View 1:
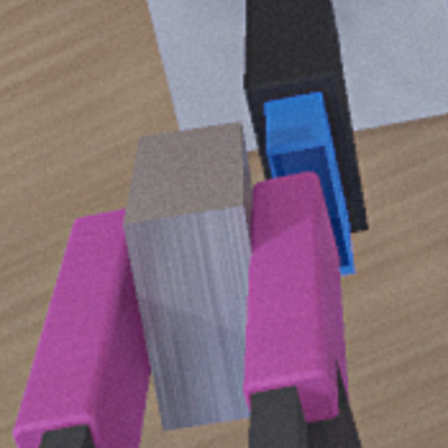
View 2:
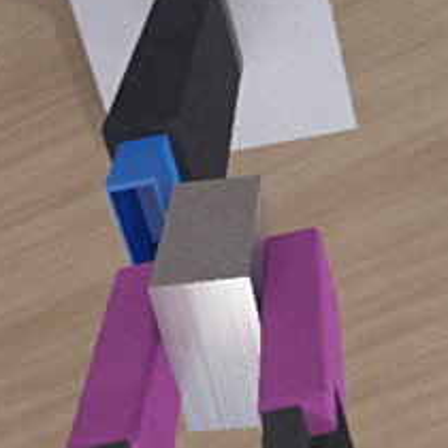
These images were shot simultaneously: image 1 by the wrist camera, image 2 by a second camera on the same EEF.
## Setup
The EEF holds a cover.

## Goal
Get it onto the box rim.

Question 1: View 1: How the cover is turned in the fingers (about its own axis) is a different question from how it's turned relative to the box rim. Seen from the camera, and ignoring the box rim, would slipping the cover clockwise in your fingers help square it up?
No
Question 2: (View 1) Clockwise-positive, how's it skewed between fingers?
+5°
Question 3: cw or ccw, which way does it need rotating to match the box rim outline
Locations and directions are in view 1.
ccw
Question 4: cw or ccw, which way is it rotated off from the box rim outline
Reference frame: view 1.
cw
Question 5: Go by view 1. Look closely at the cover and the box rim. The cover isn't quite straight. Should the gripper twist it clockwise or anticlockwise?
anticlockwise
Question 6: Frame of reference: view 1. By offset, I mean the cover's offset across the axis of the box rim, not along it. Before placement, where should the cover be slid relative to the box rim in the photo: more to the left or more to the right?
It should be slid more to the right.
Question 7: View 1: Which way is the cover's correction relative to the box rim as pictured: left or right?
Right
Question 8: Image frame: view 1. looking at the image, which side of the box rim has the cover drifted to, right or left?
left
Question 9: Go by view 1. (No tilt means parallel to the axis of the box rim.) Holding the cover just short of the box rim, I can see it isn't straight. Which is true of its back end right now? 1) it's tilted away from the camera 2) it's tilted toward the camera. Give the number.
2
